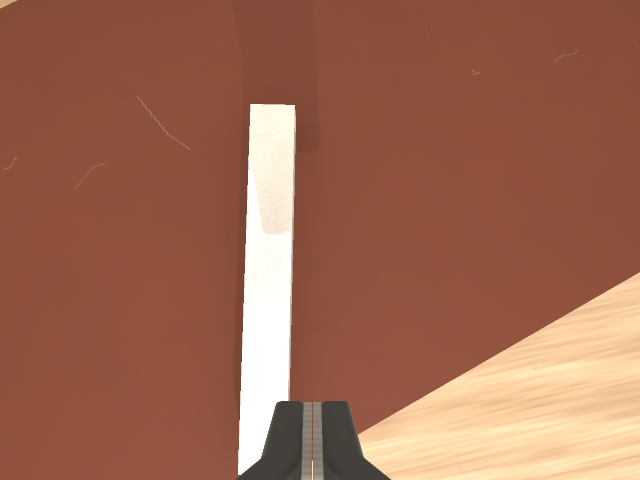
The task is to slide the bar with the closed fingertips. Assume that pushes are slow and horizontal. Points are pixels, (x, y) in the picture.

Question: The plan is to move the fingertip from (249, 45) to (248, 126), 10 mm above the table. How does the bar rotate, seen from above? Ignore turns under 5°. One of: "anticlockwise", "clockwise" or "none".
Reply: none
